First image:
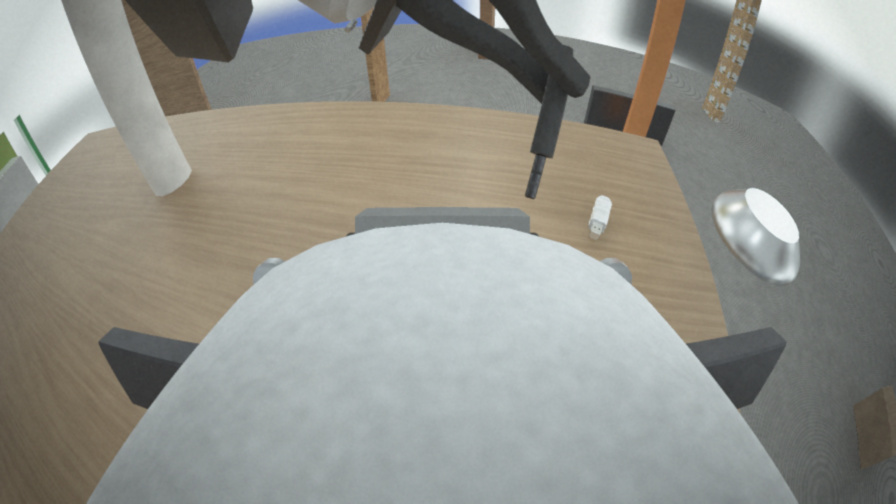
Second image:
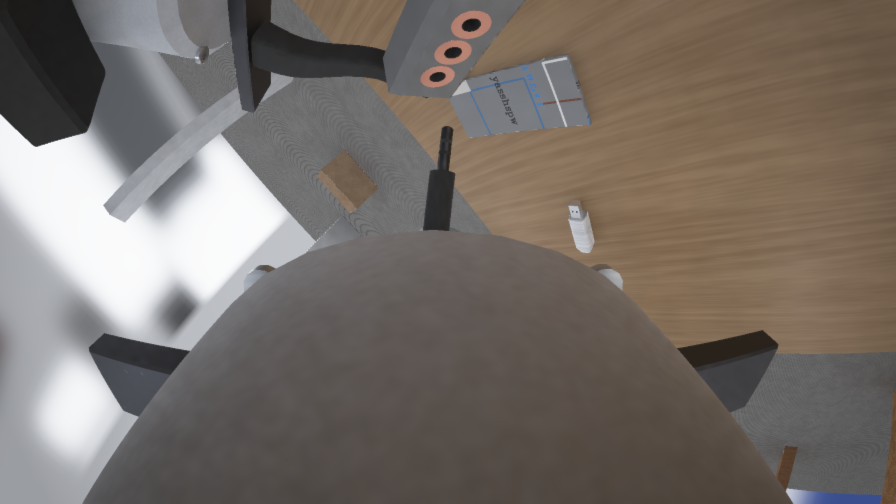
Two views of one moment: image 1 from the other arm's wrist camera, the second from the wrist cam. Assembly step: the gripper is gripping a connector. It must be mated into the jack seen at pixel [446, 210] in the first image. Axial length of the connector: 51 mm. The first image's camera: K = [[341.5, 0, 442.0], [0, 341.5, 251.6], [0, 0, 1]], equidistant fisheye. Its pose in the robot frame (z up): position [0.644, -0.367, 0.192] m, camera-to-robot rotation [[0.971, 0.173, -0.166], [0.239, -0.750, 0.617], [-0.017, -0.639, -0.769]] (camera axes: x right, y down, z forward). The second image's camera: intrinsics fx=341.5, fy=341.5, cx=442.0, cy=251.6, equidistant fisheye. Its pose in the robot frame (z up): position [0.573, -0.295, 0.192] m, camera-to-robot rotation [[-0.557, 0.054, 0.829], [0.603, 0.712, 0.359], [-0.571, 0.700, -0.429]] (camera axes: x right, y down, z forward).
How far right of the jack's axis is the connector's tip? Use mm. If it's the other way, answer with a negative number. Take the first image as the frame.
24
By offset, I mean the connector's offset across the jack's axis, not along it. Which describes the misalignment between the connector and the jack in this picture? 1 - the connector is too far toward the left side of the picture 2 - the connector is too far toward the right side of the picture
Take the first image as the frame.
2
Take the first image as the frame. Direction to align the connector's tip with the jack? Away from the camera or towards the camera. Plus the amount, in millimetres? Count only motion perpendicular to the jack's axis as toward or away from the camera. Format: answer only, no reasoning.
12 mm towards
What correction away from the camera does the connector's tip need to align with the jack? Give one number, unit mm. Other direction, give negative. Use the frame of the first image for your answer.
-12
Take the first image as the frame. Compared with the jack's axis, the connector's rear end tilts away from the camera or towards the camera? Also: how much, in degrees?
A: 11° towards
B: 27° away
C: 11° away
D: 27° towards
A
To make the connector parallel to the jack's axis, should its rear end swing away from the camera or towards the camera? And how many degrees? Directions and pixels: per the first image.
11° away
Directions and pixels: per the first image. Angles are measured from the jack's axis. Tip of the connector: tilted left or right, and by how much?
Left by 16°
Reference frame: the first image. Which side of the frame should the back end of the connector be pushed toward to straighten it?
Left
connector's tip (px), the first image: (529, 198)
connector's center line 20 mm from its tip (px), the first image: (546, 136)
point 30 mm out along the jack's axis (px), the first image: (445, 109)
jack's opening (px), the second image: (453, 52)
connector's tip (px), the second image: (447, 127)
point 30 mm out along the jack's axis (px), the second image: (484, 166)
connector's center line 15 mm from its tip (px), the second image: (442, 176)
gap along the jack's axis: 5 mm
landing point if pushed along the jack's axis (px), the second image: (444, 112)
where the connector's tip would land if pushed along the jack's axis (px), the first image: (530, 215)
